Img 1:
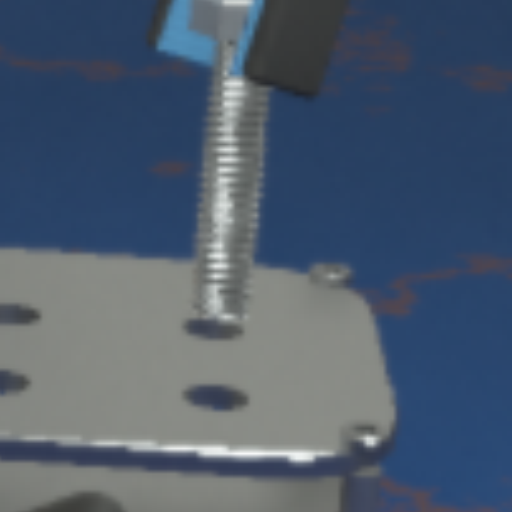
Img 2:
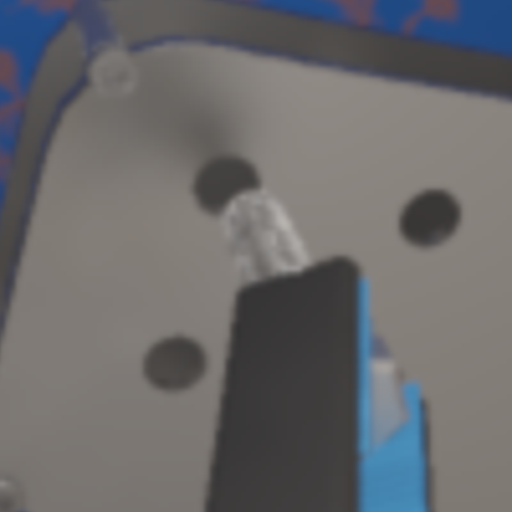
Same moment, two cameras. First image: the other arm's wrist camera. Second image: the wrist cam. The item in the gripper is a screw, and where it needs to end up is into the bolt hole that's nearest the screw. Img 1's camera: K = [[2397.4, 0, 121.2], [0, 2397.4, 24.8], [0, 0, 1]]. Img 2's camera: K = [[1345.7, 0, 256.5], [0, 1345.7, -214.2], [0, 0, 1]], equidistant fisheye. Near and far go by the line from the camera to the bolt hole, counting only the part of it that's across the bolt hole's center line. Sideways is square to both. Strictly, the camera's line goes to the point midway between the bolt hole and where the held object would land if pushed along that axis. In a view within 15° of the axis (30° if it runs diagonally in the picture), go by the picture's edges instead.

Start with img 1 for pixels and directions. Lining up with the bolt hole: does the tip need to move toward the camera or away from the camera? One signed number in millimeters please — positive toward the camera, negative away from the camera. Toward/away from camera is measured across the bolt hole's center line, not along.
-1

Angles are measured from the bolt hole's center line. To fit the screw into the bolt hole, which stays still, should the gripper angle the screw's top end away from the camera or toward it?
Angle the top end 2 degrees toward the camera.

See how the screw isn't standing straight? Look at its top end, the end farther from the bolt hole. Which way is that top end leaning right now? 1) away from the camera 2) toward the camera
1

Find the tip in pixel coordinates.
(219, 312)

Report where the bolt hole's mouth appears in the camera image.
(215, 397)

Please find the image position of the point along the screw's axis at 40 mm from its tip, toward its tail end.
(246, 10)

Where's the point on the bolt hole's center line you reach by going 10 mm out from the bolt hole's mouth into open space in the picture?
(221, 325)

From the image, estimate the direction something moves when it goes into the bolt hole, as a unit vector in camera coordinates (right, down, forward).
[-0.07, 0.98, 0.21]

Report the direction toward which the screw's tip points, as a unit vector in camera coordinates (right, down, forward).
[-0.08, 0.98, 0.17]

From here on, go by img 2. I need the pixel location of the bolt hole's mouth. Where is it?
(226, 187)

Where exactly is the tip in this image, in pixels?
(252, 219)

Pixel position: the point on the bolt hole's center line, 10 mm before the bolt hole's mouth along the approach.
(243, 219)

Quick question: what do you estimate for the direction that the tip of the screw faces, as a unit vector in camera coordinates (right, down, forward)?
[-0.20, -0.15, 0.97]

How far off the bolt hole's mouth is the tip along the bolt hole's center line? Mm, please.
12 mm

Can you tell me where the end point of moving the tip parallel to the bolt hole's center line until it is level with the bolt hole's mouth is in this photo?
(232, 180)

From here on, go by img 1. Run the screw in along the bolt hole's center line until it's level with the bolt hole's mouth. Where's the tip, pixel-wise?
(212, 399)
